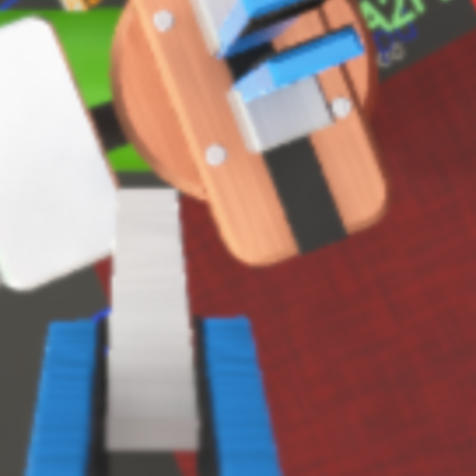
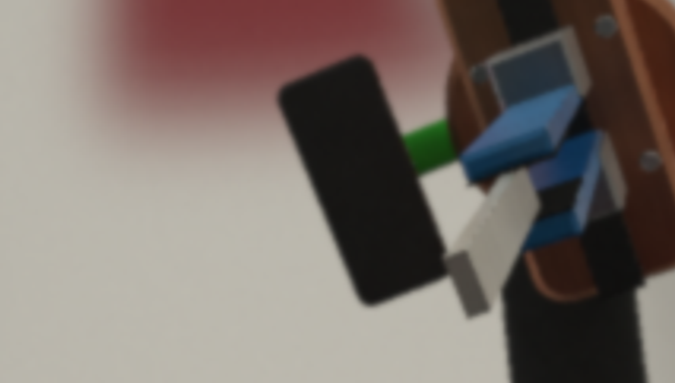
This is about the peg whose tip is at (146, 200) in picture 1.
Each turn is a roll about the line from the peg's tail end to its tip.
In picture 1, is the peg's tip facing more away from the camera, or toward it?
away

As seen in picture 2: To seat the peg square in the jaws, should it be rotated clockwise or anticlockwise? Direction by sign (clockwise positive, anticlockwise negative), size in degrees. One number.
2
